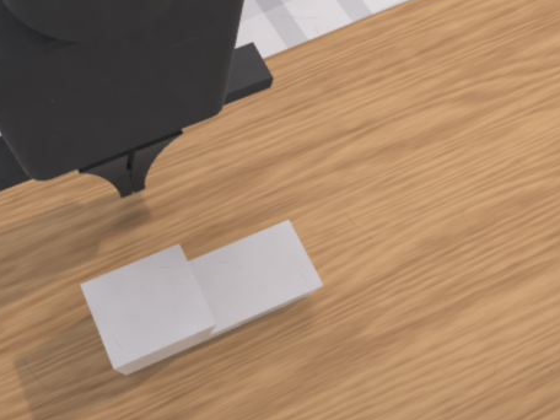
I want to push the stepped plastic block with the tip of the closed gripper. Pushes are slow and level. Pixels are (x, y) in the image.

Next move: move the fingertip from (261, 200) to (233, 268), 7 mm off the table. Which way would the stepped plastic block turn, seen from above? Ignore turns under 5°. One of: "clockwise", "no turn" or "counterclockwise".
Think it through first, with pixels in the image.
In the image, it goes mostly down.
The center of mass is at (185, 302). Projected to the push's height, it's at (184, 308).
The push's line passes right of the center of mass.
Pushing down, right of the center of mass, turns it clockwise.
Answer: clockwise
